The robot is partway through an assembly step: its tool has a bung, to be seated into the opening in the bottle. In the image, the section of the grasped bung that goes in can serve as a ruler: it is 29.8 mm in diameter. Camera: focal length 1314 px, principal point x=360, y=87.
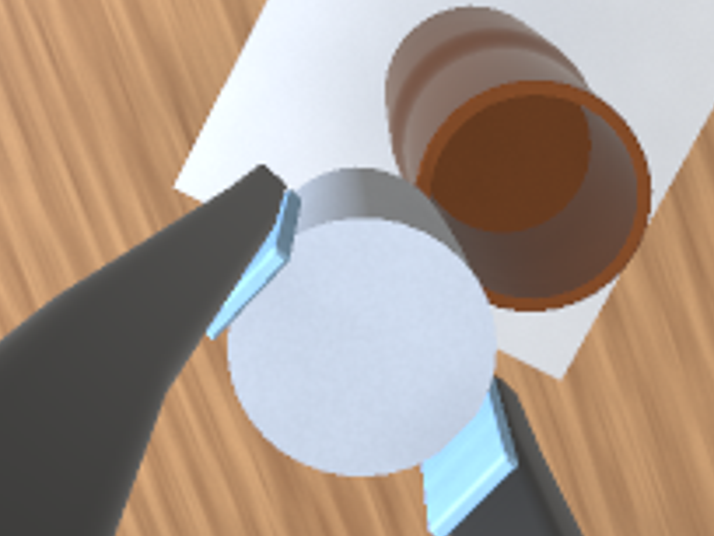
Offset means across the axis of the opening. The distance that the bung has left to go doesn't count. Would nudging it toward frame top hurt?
No
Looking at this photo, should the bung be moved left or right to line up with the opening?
It should be moved right.
